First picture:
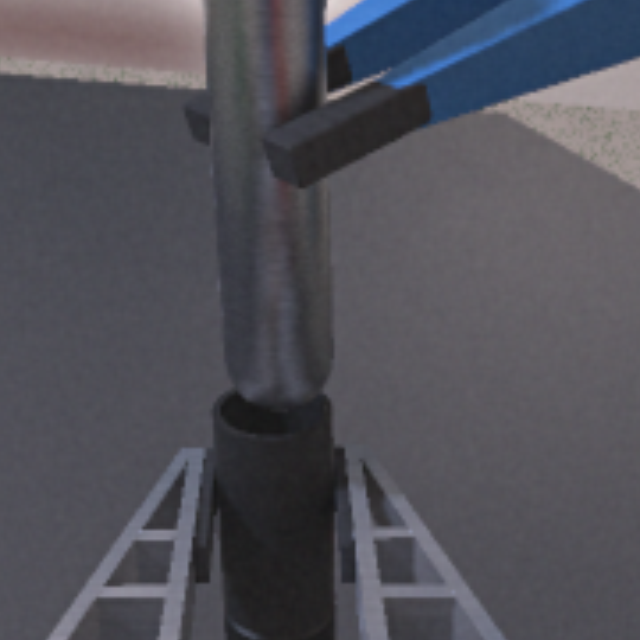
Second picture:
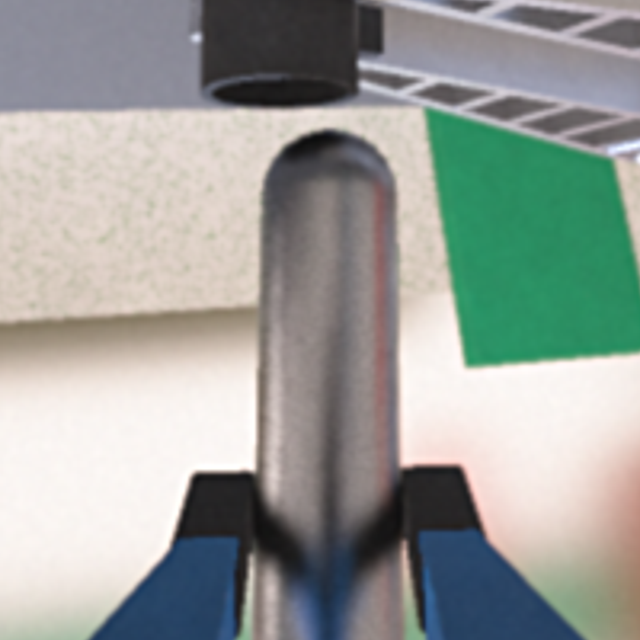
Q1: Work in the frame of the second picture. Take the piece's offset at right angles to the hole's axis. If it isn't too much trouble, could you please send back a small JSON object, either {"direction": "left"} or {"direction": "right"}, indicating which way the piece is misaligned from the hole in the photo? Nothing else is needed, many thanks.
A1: {"direction": "right"}
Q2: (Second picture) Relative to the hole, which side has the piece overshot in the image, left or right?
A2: Right
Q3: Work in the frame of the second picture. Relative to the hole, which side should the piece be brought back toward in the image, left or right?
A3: Left
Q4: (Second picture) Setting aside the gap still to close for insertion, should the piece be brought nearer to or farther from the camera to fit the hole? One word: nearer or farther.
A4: nearer
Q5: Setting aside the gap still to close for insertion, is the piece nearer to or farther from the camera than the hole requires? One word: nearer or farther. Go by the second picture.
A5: farther
